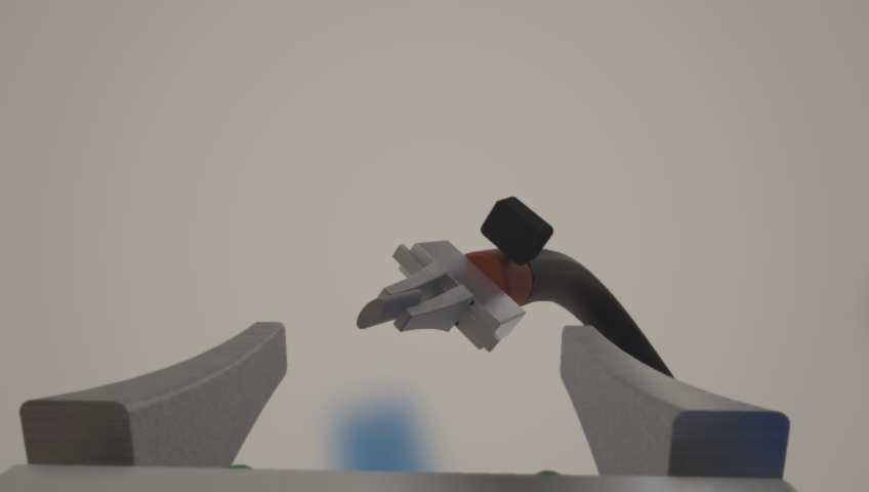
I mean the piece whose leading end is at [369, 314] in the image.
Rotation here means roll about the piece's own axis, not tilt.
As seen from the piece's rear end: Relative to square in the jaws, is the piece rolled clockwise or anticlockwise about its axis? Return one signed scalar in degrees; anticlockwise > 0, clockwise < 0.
9.2

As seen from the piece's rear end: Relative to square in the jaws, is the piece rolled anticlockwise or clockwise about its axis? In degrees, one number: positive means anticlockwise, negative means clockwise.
9.2

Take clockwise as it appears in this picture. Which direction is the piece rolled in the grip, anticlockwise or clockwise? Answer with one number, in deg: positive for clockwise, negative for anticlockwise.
9.2

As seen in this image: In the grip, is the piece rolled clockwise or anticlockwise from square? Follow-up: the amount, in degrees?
9.2° clockwise
